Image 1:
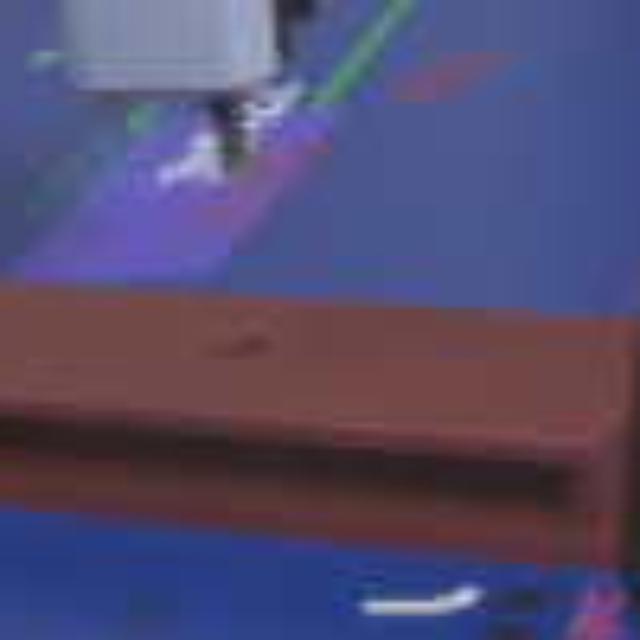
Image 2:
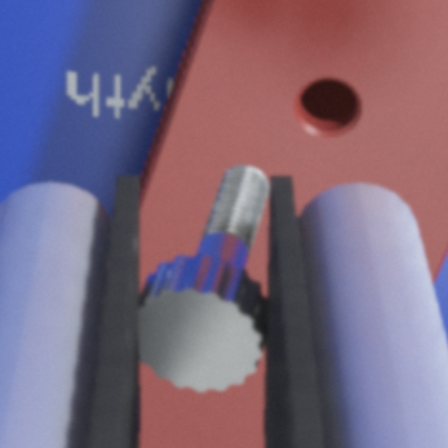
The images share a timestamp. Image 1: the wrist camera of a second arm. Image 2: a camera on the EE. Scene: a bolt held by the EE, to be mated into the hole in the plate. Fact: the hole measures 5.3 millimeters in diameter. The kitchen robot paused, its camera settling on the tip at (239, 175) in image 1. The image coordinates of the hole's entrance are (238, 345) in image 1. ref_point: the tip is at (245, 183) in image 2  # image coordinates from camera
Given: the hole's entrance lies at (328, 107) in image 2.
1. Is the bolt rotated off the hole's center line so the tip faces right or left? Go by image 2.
Right
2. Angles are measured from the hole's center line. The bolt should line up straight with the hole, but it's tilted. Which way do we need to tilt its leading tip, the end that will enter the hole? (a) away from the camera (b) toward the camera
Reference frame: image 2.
a
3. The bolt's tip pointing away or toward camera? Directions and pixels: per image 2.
toward
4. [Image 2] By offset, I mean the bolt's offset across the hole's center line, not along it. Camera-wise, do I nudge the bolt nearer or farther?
farther
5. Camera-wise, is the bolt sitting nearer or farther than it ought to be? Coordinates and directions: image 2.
nearer
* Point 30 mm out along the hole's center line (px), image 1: (186, 66)
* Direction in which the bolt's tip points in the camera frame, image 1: [0.24, 0.97, 0.02]
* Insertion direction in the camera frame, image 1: [0.18, 0.97, 0.17]
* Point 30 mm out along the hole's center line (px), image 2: (319, 304)
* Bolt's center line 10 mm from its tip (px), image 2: (220, 263)
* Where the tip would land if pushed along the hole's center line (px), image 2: (257, 90)
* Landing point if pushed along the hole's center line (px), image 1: (266, 321)
